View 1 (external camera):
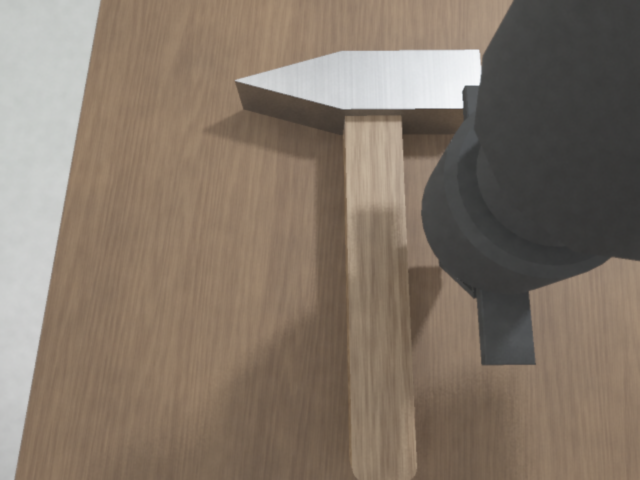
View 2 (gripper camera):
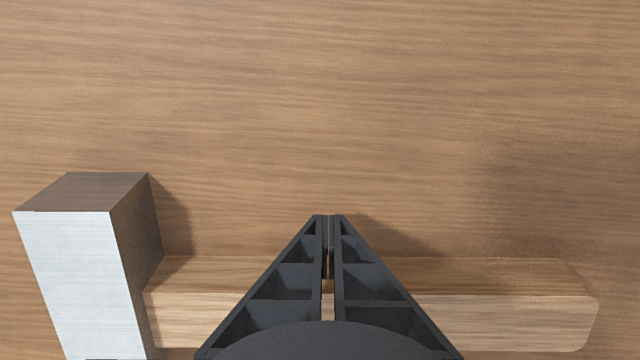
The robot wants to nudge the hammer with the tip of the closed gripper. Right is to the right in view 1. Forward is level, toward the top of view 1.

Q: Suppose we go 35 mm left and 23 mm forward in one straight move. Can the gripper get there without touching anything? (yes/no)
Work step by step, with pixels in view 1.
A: Path of the gripper's tip: (451, 254) to (379, 210)
Height above the table: 16 mm to 16 mm
After 19 mm, a finger hits the hammer at (405, 221).
Answer: no
